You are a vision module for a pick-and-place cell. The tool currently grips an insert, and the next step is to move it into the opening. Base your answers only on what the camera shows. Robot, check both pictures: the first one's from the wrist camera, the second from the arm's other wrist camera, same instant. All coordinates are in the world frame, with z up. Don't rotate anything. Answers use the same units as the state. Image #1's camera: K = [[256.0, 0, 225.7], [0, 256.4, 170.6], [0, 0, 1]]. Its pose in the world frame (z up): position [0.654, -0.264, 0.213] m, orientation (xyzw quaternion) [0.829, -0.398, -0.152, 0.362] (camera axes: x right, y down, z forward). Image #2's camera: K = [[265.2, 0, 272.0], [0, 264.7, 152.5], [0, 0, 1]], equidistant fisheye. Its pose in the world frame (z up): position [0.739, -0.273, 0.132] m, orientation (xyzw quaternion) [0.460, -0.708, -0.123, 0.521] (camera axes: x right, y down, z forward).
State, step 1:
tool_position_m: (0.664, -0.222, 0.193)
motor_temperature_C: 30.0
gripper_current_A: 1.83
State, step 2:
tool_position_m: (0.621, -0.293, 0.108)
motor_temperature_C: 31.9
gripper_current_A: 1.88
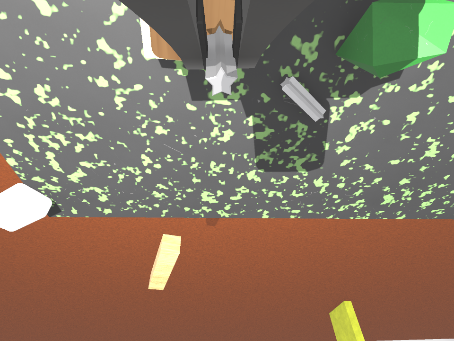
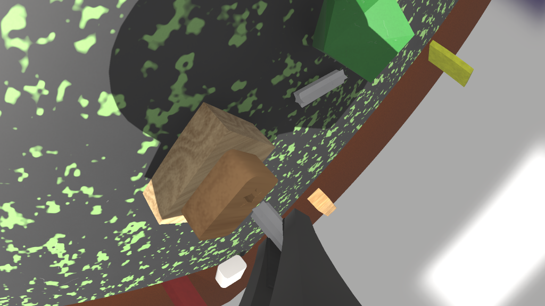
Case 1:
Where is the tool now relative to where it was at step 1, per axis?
(-0.043, -0.071, -0.085)
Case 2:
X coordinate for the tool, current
0.621 m
